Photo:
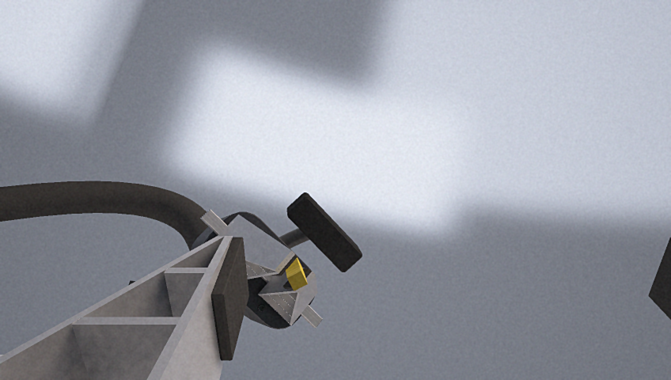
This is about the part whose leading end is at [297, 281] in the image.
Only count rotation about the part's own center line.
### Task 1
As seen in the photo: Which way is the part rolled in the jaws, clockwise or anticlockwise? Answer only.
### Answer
Clockwise
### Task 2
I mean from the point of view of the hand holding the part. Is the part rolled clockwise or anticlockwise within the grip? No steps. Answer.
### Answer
Anticlockwise
